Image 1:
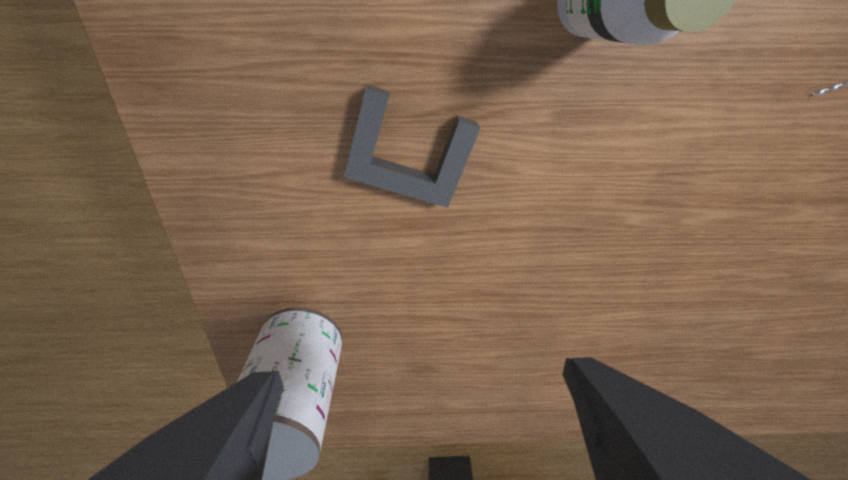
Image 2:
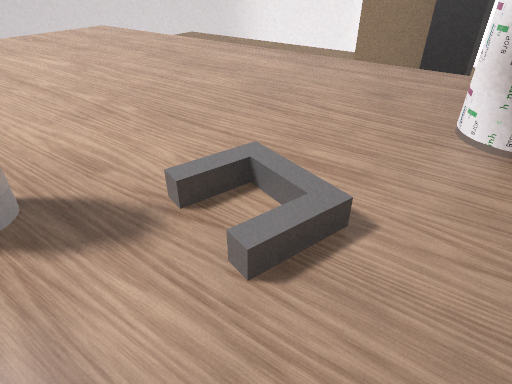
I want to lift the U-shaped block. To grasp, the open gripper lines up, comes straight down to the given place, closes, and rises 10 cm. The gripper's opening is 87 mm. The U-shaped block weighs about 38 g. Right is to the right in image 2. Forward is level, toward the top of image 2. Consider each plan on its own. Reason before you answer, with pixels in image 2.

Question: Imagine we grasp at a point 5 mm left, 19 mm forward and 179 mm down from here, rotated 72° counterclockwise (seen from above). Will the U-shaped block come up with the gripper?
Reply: Open fingertips: [189, 192] and [306, 148]
Their height above the table: 7 mm
Way in: a finger hits the U-shaped block at [184, 174].
Answer: No.

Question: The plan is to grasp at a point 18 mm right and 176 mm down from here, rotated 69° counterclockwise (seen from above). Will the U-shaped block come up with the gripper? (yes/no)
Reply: Open fingertips: [227, 209] and [351, 160]
Their height above the table: 9 mm
Way in: clear.
The fingers overlap it by 8 mm from their tips.
Width at the pads: 14 mm
Once gripped, the pads press on it head-on.
Weight: about 38 g
Center of mass: [262, 192], 16 mm horizontally from the middle of where it's gripped
The pads can hold that.
Answer: yes

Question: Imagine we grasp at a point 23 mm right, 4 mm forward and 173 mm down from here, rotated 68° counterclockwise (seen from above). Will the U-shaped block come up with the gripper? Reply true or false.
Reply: Open fingertips: [237, 198] and [359, 153]
Their height above the table: 12 mm
Way in: clear.
The fingers overlap it by 5 mm from their tips.
Width at the pads: 14 mm
Once gripped, the pads press on it head-on.
Weight: about 38 g
Center of mass: [262, 192], 16 mm horizontally from the middle of where it's gripped
The pads can hold that.
Answer: true

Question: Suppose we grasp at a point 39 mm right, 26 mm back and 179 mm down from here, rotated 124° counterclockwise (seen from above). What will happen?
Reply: Open fingertips: [326, 170] and [370, 284]
Their height above the table: 6 mm
Way in: clear.
The fingers overlap it by 11 mm from their tips.
They meet a corner or a slope.
That's too steep for friction to hold.
Answer: It slips out as the fingers close.

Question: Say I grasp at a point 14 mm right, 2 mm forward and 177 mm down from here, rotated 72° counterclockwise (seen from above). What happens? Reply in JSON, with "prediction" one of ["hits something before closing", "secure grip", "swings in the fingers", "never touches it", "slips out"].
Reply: Open fingertips: [221, 210] and [340, 159]
Their height above the table: 8 mm
Way in: clear.
The fingers overlap it by 9 mm from their tips.
Width at the pads: 14 mm
Once gripped, the pads press on it head-on.
Weight: about 38 g
Center of mass: [262, 192], 16 mm horizontally from the middle of where it's gripped
The pads can hold that.
Answer: {"prediction": "secure grip"}

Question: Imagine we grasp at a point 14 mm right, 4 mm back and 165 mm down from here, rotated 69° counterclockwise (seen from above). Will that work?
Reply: Open fingertips: [217, 194] and [349, 146]
Their height above the table: 20 mm
Way in: clear.
Between the pads: nothing. They close 3 mm short of it.
Answer: No.
